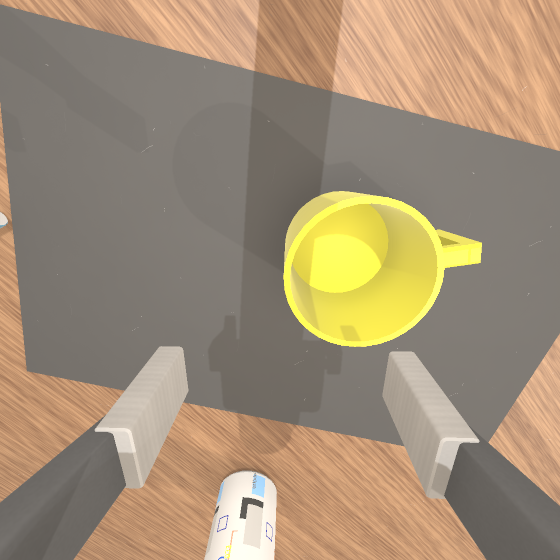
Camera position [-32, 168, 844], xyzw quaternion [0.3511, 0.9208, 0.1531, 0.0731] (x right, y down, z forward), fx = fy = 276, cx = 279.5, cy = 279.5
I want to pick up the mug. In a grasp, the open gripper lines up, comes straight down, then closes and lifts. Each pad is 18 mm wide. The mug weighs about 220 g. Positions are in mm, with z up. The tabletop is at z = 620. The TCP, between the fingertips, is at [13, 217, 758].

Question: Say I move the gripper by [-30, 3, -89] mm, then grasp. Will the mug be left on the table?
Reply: No

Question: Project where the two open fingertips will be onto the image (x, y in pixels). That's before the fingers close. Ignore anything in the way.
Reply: [266, 260] and [380, 262]

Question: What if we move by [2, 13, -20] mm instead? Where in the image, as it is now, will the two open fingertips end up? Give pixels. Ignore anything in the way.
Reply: [218, 362] and [382, 366]

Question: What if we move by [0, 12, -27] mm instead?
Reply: [224, 349] and [380, 353]

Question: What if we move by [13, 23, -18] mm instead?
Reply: [217, 391] and [377, 395]

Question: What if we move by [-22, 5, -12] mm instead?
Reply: [242, 328] and [428, 332]
